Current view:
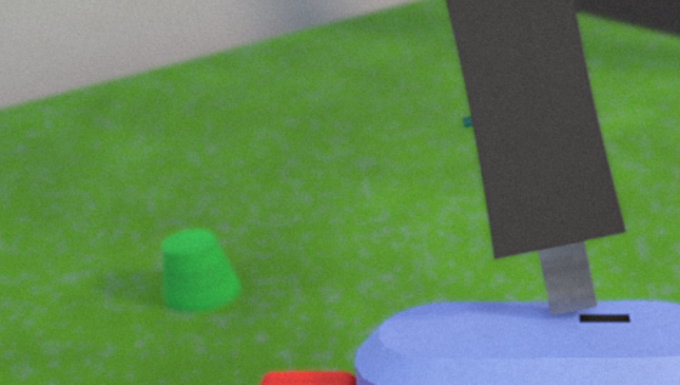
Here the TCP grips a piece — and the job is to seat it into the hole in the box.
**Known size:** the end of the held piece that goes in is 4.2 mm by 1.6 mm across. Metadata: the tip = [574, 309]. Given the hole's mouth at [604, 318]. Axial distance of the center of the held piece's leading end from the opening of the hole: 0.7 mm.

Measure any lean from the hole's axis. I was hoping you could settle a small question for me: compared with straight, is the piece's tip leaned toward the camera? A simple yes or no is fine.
Yes

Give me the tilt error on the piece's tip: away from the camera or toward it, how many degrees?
Toward the camera, 13°

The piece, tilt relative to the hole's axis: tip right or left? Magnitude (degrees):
12° right

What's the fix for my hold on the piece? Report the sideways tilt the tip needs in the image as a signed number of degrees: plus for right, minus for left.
-12°

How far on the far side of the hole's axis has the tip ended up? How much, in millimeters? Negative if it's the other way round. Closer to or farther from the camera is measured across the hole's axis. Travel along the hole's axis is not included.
0.3

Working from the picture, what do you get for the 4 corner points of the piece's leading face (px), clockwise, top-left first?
[551, 312], [596, 303], [597, 306], [551, 315]

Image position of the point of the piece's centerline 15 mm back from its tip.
[539, 141]

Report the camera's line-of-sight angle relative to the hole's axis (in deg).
66

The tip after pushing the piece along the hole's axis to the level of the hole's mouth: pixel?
[574, 316]
